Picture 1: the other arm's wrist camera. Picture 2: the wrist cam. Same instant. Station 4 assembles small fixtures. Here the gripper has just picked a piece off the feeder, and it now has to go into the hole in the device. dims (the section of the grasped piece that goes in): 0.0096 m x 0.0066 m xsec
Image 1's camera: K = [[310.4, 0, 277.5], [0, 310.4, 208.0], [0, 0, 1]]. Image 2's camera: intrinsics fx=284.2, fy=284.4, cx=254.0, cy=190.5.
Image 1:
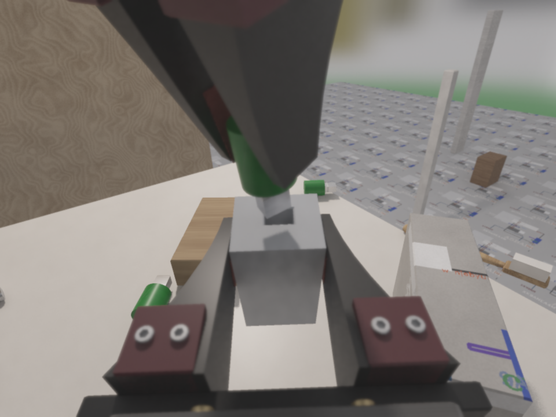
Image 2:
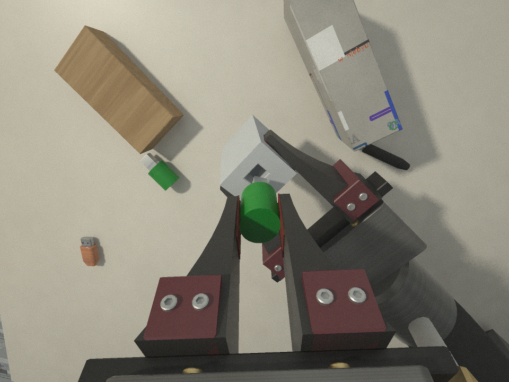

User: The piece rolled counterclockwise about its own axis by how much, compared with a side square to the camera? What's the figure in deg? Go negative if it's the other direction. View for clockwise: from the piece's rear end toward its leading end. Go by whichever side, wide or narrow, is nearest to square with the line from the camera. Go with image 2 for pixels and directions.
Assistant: -17.0

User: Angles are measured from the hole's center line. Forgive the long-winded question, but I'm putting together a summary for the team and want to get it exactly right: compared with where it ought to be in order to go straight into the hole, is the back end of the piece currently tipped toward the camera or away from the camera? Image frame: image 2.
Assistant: Away

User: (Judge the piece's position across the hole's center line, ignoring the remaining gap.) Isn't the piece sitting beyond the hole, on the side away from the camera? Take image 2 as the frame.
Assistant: Yes

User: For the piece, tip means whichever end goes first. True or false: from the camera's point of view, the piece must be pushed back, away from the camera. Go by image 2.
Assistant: False

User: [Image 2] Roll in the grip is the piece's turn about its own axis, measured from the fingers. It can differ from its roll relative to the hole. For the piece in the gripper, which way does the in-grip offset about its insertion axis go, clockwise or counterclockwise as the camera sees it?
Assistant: clockwise

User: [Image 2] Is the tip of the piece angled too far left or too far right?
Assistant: Too far right

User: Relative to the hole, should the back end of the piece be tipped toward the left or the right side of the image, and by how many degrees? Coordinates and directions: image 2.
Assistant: Toward the right side, 4.6 degrees

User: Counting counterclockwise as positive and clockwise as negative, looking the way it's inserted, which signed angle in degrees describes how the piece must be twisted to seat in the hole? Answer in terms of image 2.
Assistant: -28.4°

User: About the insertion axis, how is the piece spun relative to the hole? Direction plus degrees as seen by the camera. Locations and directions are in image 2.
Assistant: CCW 28.4°
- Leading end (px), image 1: (274, 207)
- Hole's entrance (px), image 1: (278, 215)
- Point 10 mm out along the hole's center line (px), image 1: (278, 195)
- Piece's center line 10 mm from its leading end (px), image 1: (270, 185)
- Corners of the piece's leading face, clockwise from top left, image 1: (258, 208), (281, 197), (290, 207), (267, 218)
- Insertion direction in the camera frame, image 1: [0.03, 0.70, 0.71]
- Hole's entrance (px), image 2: (256, 175)
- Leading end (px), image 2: (258, 184)
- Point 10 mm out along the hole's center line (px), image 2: (258, 184)
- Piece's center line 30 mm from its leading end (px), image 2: (259, 221)
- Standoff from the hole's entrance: 6.0 mm
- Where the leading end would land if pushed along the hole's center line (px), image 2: (257, 179)
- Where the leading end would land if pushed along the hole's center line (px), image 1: (275, 219)
